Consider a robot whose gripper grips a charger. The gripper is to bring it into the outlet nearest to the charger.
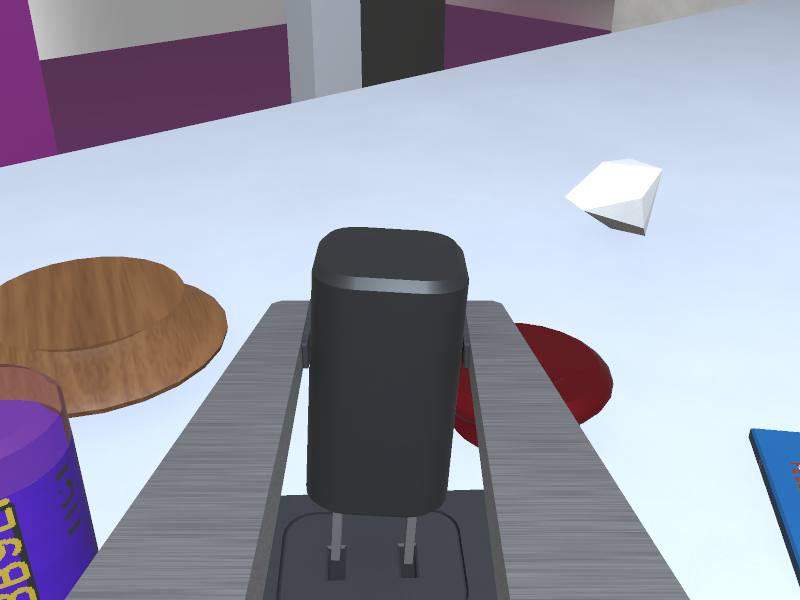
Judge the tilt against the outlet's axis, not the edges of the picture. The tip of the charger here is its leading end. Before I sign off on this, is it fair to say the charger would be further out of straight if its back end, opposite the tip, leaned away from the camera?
Yes
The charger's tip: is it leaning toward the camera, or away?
toward
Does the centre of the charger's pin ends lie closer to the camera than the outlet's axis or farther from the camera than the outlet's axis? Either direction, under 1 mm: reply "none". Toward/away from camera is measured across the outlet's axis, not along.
farther
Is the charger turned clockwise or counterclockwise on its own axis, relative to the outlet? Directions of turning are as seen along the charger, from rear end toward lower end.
clockwise
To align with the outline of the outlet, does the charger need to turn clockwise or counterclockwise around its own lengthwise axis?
counterclockwise
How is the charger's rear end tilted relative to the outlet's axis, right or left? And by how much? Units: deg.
4° right
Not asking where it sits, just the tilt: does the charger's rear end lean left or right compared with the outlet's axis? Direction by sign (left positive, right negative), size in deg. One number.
-4
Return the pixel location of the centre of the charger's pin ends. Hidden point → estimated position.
(372, 551)
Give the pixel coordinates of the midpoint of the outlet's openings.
(372, 561)
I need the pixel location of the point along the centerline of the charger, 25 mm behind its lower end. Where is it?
(380, 430)
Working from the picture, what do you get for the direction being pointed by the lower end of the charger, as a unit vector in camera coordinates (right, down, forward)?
[-0.06, 0.92, 0.39]
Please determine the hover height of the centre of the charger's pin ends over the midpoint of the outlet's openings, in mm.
0.8
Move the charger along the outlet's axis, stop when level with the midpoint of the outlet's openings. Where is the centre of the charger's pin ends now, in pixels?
(372, 555)
